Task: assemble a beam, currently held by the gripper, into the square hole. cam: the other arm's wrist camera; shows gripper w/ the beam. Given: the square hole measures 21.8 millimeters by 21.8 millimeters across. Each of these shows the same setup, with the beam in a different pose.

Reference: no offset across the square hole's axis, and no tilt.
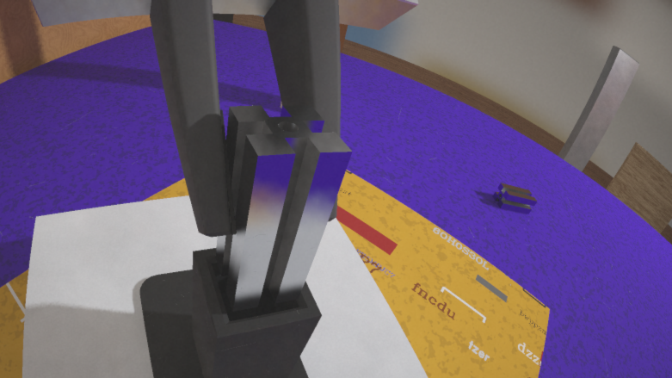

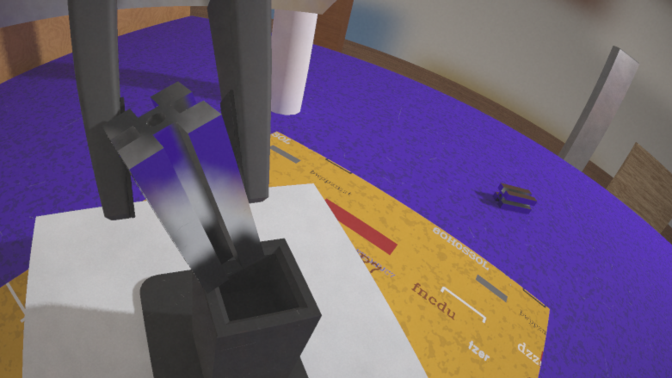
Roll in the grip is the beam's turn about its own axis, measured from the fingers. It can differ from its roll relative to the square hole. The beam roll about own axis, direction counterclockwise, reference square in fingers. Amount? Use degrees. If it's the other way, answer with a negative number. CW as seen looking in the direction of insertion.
+17

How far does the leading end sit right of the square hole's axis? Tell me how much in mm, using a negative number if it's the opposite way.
-12

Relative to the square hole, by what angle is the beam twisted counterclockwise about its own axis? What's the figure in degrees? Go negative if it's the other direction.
+16

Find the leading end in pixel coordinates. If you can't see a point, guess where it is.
(218, 251)

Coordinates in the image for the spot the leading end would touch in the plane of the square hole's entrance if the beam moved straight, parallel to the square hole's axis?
(218, 261)

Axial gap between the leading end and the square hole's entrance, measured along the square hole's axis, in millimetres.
5 mm

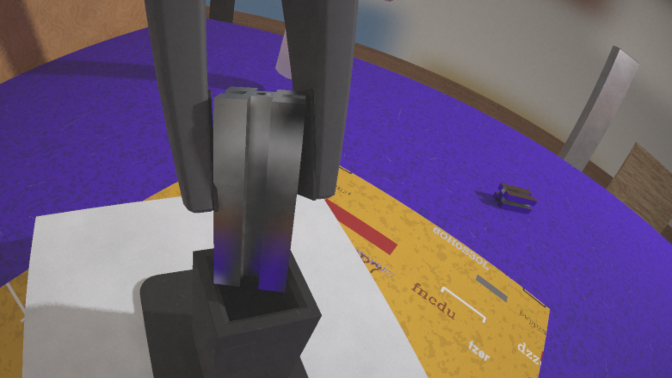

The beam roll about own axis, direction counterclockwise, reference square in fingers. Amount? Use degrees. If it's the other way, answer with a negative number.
-27

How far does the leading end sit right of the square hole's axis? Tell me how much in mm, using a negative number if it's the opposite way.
-1

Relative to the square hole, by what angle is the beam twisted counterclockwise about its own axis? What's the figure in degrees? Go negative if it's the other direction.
-27

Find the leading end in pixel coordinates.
(254, 267)

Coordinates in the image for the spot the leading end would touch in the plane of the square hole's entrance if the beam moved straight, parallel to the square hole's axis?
(252, 275)

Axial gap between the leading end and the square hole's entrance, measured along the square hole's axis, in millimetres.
4 mm
